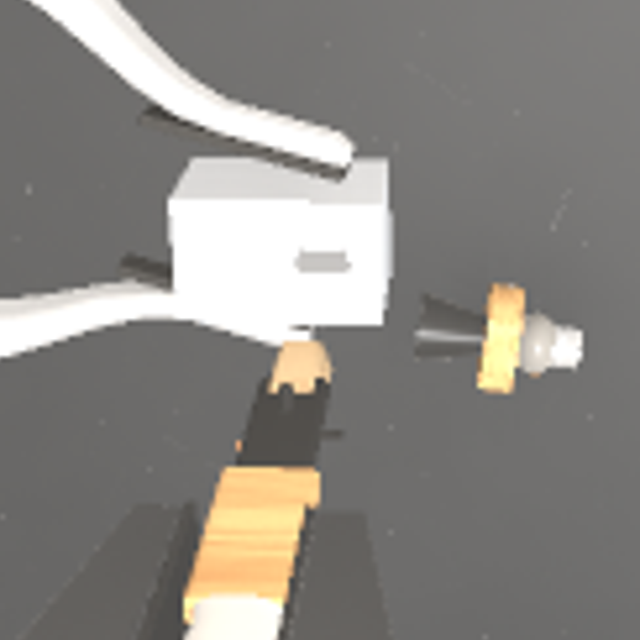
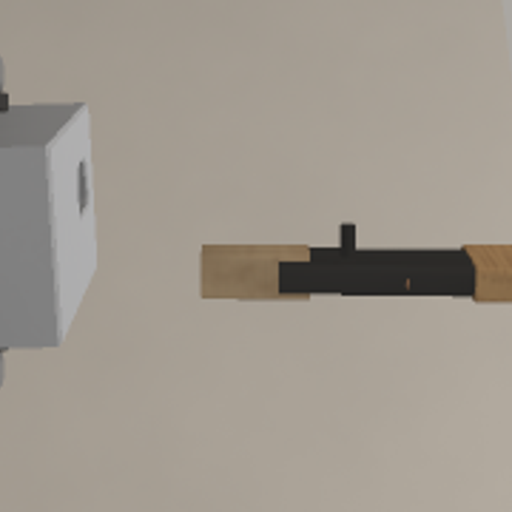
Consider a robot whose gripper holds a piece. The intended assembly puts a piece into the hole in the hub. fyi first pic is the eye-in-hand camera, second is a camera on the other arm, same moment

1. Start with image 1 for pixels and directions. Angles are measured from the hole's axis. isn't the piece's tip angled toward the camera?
yes
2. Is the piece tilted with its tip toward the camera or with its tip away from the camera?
It's tilted 2° with its tip toward the camera.
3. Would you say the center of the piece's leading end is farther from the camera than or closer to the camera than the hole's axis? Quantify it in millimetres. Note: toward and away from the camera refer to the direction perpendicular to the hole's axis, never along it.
8.4 mm farther
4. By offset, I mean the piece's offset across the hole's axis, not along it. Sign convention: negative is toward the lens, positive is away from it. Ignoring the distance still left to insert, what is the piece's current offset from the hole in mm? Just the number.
8.4
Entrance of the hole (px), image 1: (321, 256)
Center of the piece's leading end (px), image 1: (302, 355)
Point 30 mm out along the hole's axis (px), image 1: (289, 371)
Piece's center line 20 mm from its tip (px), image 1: (279, 449)
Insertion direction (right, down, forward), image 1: [0.06, -0.36, 0.93]
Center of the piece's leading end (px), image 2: (201, 269)
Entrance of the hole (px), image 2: (83, 187)
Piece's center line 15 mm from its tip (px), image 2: (355, 271)
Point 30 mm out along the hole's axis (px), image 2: (391, 177)
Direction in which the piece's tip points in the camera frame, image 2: [-1.00, -0.01, 0.06]
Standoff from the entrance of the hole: 11.3 mm
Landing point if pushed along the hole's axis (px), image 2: (86, 272)
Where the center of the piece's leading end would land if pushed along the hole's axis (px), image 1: (313, 313)
